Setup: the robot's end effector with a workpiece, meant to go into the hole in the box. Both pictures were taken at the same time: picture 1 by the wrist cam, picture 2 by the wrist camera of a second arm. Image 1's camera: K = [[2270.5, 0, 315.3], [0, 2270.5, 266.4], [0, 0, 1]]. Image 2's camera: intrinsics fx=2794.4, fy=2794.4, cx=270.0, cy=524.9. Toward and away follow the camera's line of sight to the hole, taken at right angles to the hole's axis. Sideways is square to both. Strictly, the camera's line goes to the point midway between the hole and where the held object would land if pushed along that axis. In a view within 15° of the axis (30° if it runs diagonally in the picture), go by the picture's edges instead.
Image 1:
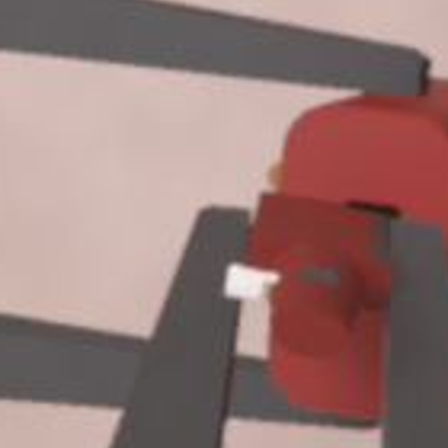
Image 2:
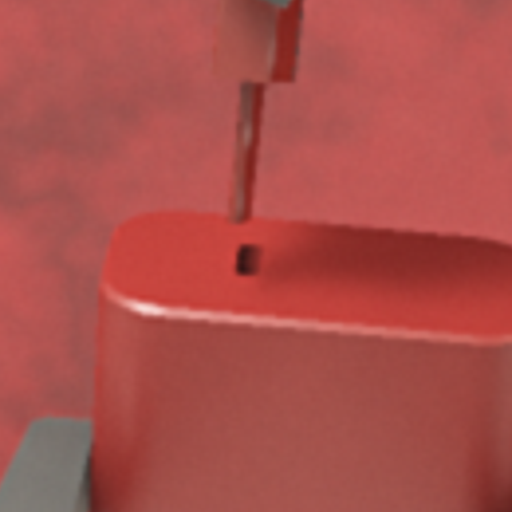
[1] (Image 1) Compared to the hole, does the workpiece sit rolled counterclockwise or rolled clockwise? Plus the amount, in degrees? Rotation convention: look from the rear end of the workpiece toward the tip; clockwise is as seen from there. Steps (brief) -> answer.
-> Across its tip, its midline runs from [295, 199] to [348, 210]
Matched to the hole, that would run from [295, 202] to [348, 207]
So it's rolled about 7° clockwise
Answer: 7 degrees clockwise
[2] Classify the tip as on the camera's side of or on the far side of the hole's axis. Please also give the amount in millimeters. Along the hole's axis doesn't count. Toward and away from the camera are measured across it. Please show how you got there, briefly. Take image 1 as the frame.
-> Image 1: tip at [322, 205], hole at [372, 211]
Image 2: tip at [238, 221], hole at [248, 259]
Let g be the gap along the axis, d the offset away from image 1's camera, and s the offset downward in image 1
s ≈ -2.1 mm
In image 1 it looks 3.6 mm out along the axis: 0.33 g + 0.94 d + 0.02 s = 3.6
In image 2 it looks 2.2 mm out along the axis: 0.92 g - 0.35 d + 0.18 s = 2.2
Solving: g = 3.8 mm, d = 2.6 mm
Answer: 2.6 mm to the far side
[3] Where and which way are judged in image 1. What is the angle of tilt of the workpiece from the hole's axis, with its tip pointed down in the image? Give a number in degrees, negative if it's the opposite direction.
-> -10
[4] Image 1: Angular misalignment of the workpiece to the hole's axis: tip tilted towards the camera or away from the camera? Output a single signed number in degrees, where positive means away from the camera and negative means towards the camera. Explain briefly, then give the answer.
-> Tip at [322, 205]
30 mm back along its center line: [315, 283]
If it were straight, that would be at [185, 259]
The difference has a component of 102.9 px towards the camera
At about 13.13 px/mm, that's 102.9 / 13.13 = 7.8 mm
Its rear end leans asin(7.8 / 30) = 15° that way, so its tip points away from the camera
Answer: 15
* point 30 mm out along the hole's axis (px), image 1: [246, 266]
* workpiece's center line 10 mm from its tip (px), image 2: [257, 50]
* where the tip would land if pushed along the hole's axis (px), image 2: [234, 280]
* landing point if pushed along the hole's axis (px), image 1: [336, 199]
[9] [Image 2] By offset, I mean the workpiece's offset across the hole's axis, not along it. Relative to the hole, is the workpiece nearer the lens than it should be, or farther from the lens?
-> Nearer
